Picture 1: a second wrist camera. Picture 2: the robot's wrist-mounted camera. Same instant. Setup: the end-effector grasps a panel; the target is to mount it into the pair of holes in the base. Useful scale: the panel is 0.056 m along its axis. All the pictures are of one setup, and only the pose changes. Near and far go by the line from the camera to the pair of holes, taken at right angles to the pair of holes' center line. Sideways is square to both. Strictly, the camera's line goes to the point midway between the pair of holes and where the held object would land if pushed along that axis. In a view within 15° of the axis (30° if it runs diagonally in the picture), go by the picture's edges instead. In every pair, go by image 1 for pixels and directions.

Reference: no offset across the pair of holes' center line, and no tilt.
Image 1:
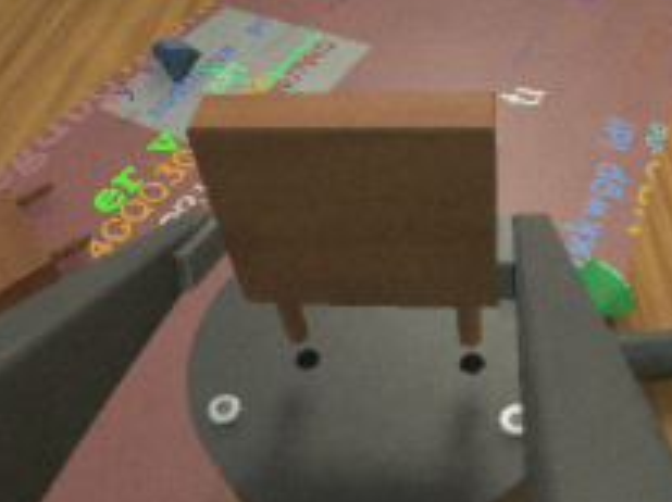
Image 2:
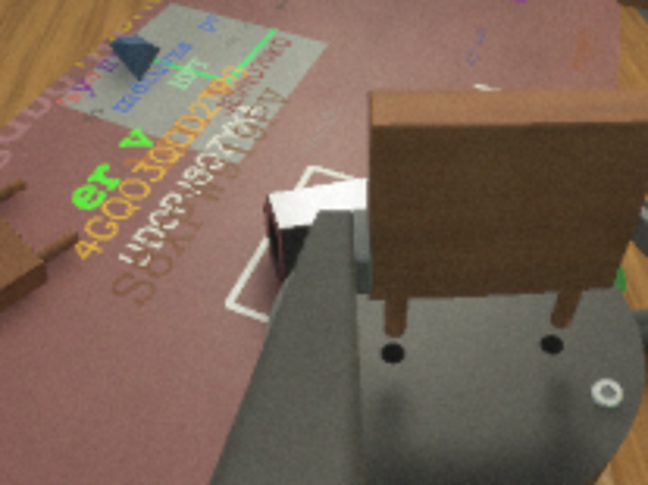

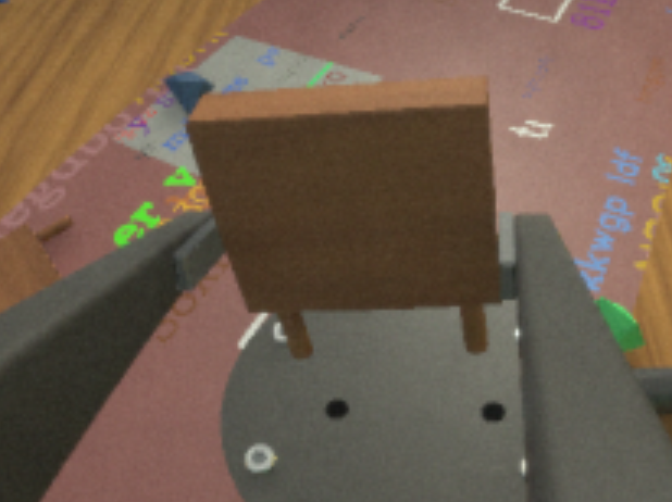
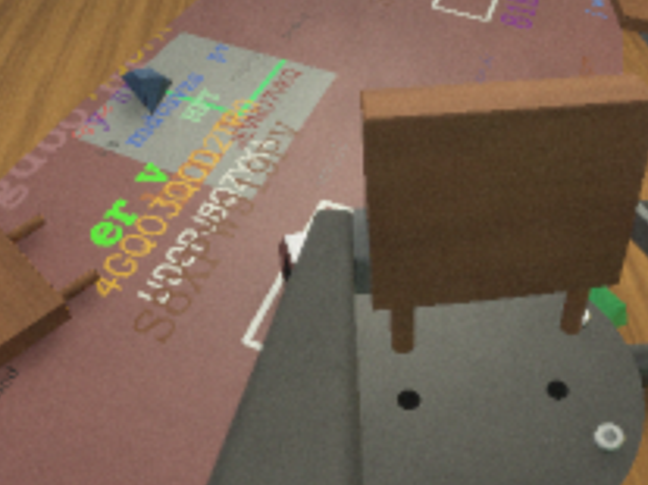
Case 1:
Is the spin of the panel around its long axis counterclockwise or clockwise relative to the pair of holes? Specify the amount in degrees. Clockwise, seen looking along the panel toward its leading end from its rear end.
2 deg counterclockwise
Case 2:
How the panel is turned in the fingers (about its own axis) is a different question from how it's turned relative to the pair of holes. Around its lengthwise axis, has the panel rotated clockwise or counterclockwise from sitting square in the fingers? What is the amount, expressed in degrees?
2 deg counterclockwise
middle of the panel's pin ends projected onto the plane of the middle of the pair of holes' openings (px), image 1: (402, 411)

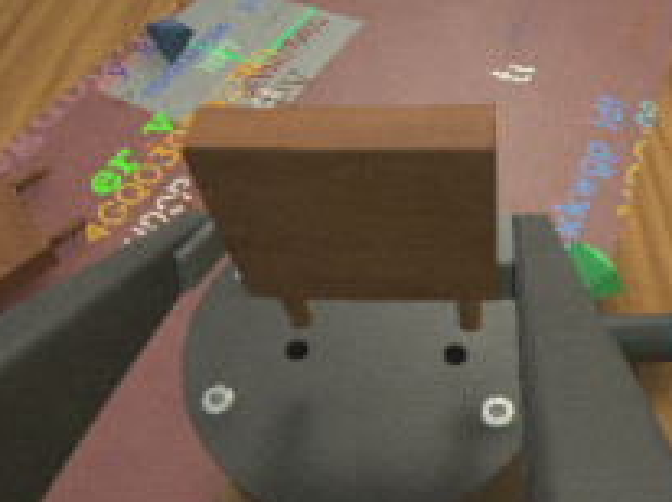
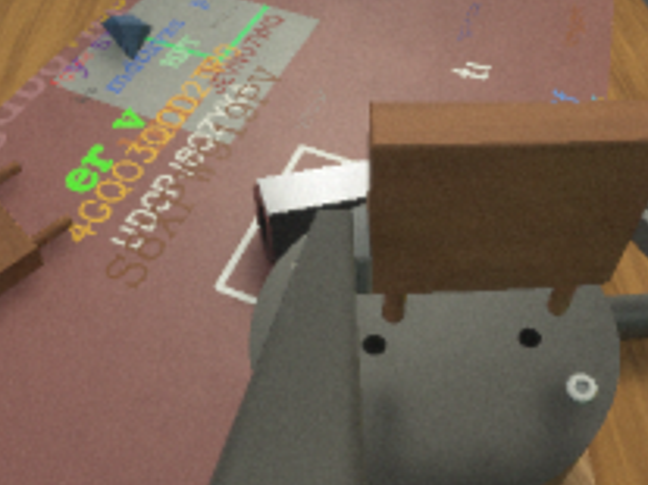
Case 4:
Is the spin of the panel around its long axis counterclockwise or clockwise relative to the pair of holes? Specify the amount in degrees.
0 deg
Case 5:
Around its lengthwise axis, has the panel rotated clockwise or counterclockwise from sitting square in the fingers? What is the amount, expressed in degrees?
0 deg
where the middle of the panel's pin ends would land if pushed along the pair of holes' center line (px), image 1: (391, 352)

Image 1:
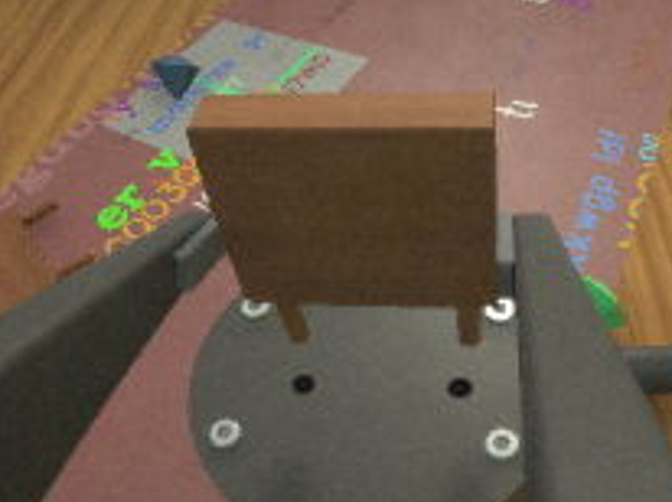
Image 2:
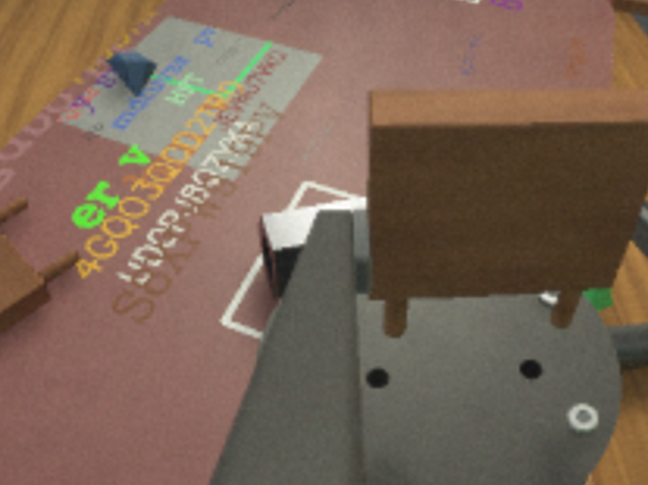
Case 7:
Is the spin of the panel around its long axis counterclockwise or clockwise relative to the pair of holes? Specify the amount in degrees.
0 deg
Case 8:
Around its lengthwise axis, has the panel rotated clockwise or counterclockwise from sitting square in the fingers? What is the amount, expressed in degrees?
0 deg
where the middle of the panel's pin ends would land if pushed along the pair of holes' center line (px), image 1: (395, 385)

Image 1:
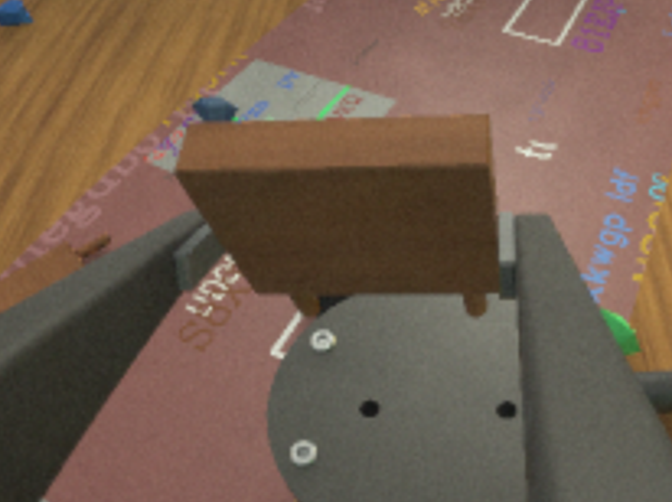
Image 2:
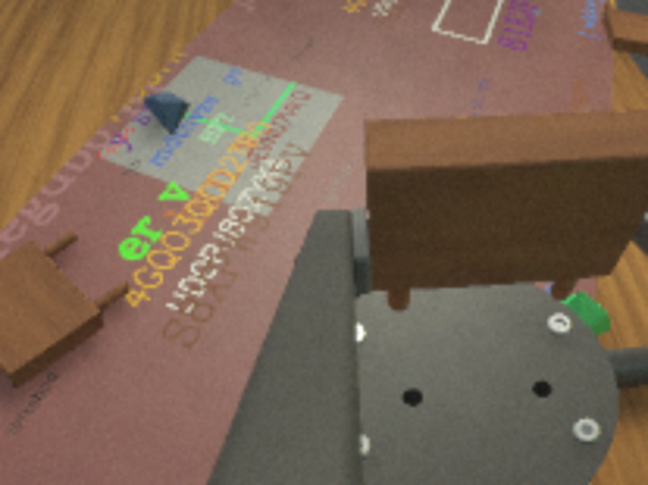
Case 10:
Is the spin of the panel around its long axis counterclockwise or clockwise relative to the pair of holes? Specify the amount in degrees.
0 deg
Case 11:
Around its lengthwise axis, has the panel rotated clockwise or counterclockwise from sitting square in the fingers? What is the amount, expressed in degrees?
0 deg
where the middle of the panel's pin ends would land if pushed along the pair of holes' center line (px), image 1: (414, 418)

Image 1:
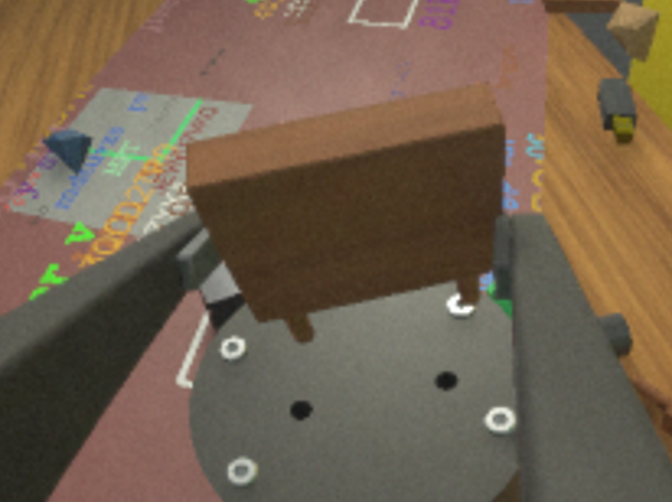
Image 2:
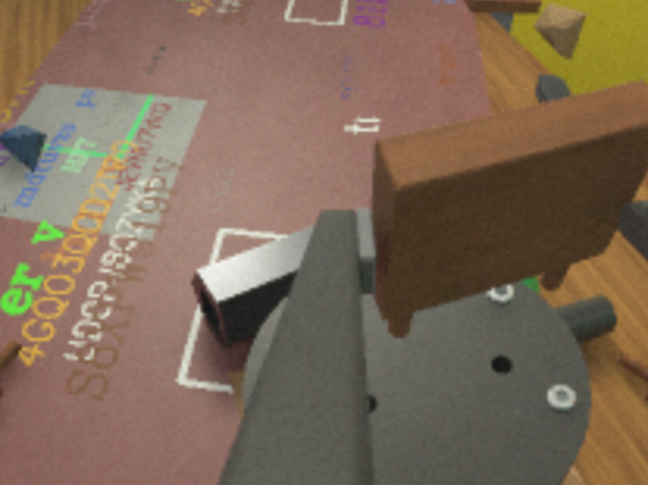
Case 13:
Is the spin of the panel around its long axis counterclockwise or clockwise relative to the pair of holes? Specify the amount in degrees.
0 deg
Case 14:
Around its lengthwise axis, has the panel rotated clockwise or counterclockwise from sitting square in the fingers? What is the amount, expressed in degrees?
16 deg counterclockwise
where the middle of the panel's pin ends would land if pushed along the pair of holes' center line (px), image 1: (402, 391)
